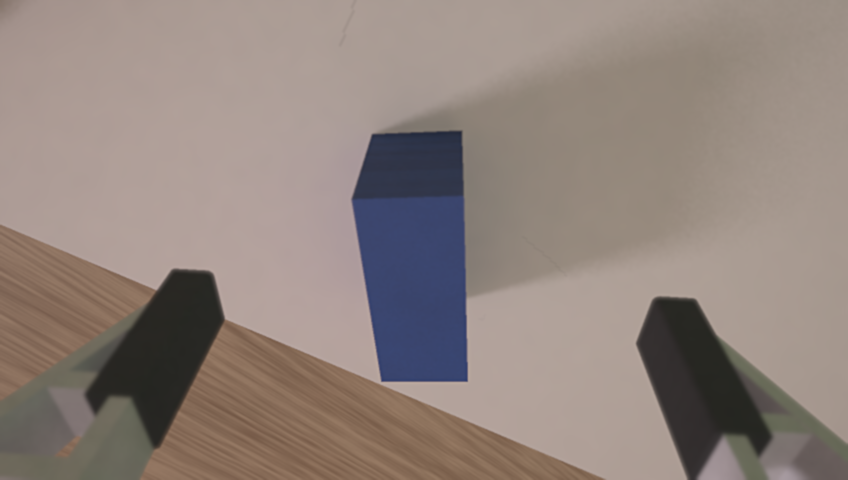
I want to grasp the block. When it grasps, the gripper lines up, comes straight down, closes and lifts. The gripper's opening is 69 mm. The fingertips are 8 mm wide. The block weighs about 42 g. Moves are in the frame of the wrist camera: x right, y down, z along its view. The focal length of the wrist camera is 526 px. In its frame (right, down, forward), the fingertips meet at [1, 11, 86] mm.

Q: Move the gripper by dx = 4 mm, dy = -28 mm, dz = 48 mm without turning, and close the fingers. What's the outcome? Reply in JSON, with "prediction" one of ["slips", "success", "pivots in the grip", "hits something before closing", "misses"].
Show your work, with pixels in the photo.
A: Open fingertips: [307, 164] and [578, 179]
Their height above the table: 9 mm
Way in: clear.
The fingers overlap it by 25 mm from their tips.
Width at the pads: 23 mm
Once gripped, the pads press on it head-on.
Weight: about 42 g
Center of mass: [420, 259], 22 mm horizontally from the middle of where it's gripped
The pads can hold that.
Answer: {"prediction": "success"}

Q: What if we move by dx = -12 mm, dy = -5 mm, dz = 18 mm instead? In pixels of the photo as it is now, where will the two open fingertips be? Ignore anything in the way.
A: [194, 261] and [541, 281]

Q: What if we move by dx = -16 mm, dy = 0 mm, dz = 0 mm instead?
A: [126, 295] and [546, 320]

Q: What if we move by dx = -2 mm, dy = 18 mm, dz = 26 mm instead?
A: [259, 368] and [582, 387]

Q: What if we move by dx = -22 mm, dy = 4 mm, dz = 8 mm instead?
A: [117, 313] and [501, 336]

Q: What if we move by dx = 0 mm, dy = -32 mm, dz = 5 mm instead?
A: [232, 108] and [630, 129]

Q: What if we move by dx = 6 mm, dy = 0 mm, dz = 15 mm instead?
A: [284, 287] and [642, 308]
